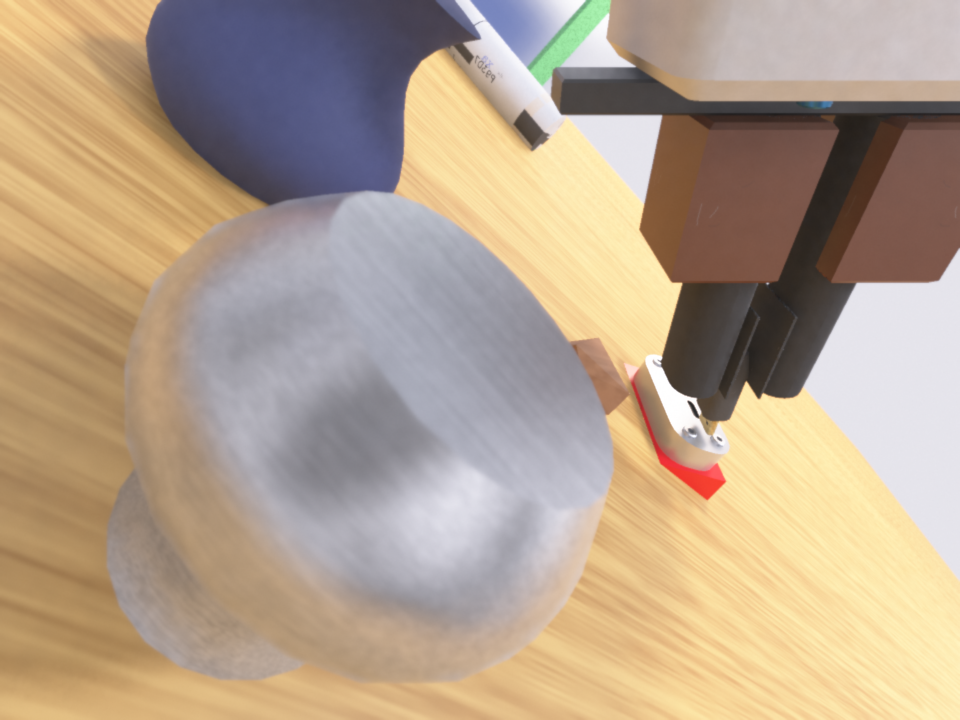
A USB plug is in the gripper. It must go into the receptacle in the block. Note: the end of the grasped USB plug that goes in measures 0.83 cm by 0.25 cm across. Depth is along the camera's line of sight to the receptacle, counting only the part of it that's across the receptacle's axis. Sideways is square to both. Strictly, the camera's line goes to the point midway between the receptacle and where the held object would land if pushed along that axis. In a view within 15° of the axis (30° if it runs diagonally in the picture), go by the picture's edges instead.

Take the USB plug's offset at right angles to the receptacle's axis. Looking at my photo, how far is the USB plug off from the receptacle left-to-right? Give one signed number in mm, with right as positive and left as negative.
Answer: +6 mm

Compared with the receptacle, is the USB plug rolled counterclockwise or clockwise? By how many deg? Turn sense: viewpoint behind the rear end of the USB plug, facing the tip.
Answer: Clockwise, 0.3 degrees

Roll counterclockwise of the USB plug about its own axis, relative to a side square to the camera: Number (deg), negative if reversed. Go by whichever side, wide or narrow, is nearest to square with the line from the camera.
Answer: 32.2

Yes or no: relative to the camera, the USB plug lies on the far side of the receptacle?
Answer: No

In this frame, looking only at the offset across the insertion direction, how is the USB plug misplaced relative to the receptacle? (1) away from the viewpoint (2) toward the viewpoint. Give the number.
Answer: 2
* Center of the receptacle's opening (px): (693, 409)
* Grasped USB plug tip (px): (706, 426)
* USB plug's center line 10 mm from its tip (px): (715, 402)
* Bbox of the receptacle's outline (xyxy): [686, 400, 700, 419]
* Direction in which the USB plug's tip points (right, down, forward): [0.00, 0.79, 0.61]
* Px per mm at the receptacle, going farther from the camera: 1.5
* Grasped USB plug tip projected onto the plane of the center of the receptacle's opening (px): (702, 430)
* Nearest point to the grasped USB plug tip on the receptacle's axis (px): (696, 405)
